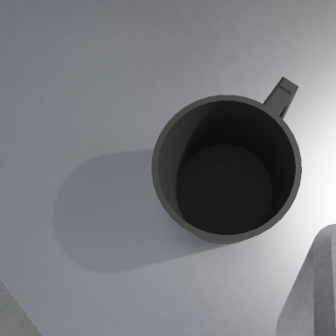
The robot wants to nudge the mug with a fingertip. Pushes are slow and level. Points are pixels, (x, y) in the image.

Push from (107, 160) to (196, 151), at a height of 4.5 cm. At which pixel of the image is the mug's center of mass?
(230, 175)

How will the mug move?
It slides, and turns clockwise by about 10° (seen from above).
